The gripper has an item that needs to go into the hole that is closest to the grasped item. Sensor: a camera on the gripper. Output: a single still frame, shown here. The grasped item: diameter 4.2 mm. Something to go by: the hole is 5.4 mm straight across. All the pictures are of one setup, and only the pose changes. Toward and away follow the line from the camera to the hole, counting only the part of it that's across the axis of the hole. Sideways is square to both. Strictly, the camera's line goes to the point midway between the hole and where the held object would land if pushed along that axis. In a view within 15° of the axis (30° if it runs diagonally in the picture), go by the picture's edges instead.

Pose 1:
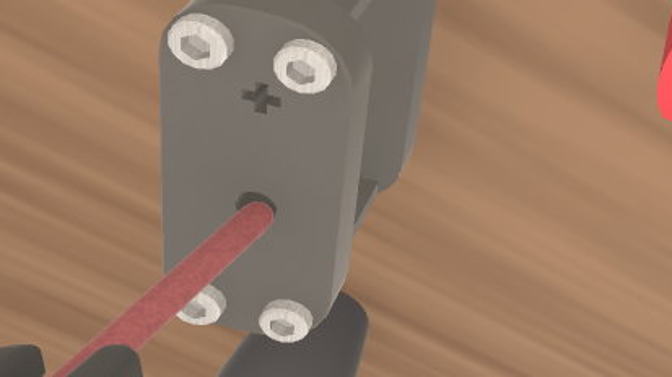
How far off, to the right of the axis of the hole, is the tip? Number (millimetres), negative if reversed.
1.2
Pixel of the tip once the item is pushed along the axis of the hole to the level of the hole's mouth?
[266, 207]

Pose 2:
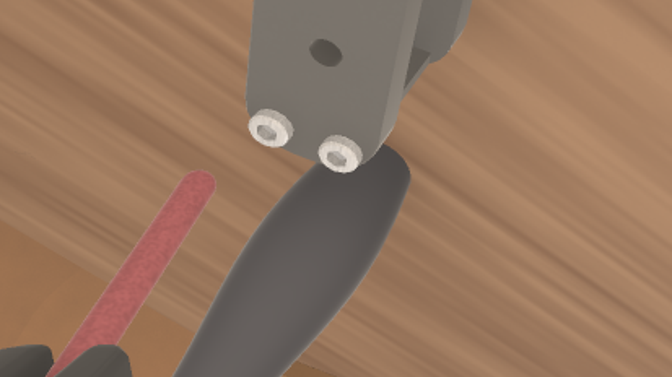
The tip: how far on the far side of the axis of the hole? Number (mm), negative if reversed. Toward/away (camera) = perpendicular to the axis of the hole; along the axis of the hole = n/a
-0.9
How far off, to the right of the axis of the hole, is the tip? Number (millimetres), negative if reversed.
-1.0
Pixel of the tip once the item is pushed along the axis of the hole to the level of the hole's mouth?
[323, 46]

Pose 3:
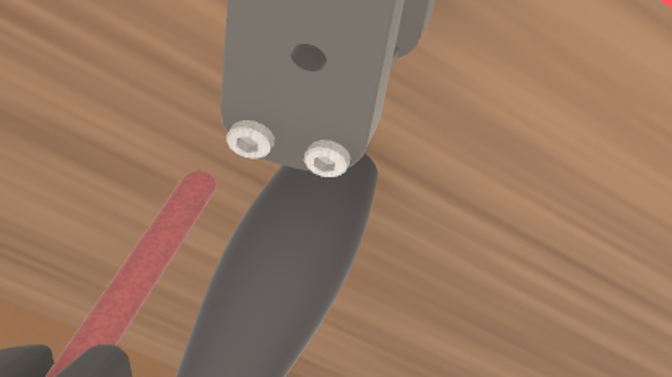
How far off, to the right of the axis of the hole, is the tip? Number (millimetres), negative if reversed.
-3.1
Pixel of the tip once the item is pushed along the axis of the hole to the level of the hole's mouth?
[285, 54]

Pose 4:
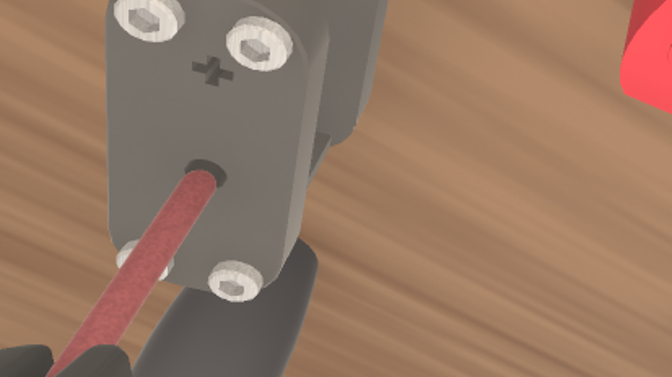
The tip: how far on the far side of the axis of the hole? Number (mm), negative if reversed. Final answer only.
0.0
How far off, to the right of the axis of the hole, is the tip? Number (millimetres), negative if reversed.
0.0
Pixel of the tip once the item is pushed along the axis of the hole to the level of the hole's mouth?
[205, 173]

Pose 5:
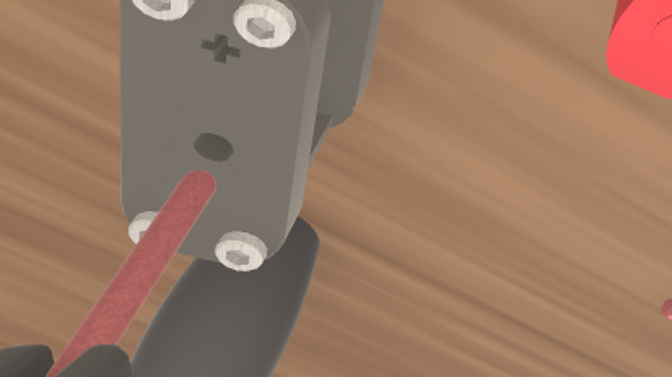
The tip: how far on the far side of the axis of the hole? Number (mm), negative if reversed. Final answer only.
-3.7
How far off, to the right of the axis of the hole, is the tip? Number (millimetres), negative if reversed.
1.1
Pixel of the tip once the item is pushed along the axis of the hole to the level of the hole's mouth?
[231, 135]

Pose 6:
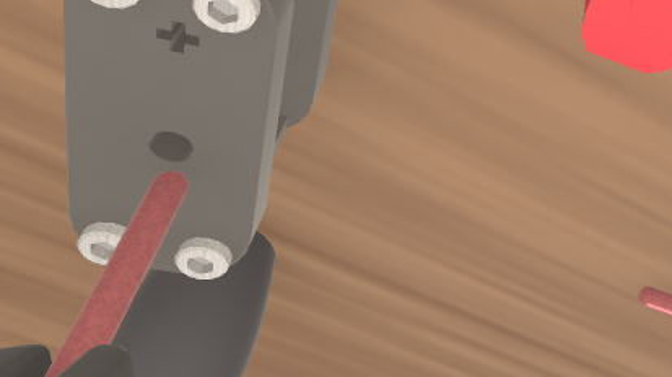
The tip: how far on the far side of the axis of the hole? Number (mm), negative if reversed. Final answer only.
2.8
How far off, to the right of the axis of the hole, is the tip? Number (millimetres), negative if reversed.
2.2
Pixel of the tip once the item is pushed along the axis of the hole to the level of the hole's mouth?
[180, 166]

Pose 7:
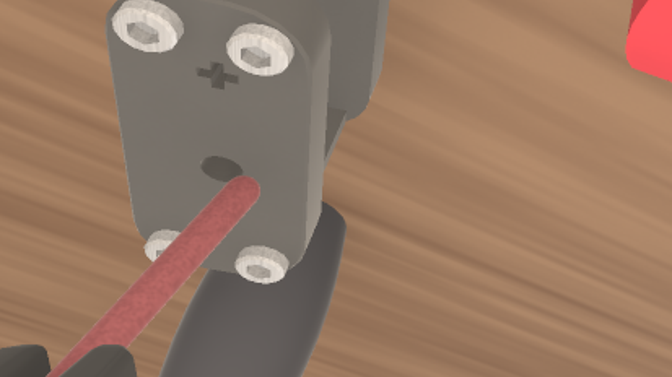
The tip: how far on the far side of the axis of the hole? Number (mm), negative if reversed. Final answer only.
-3.3
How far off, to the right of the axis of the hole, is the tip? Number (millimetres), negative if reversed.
3.9
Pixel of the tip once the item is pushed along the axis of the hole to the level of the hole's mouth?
[259, 167]

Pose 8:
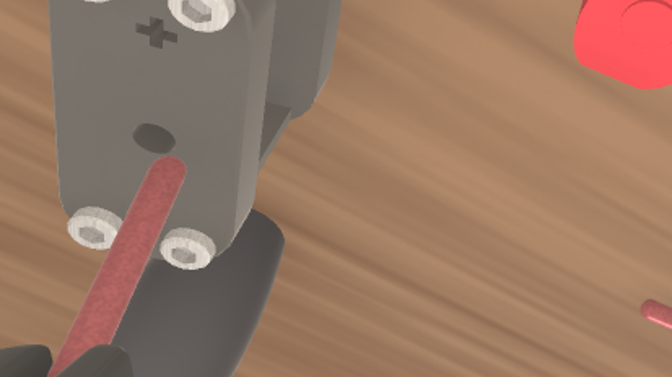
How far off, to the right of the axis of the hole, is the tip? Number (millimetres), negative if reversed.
3.4
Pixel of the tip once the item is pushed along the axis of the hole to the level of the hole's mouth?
[184, 143]
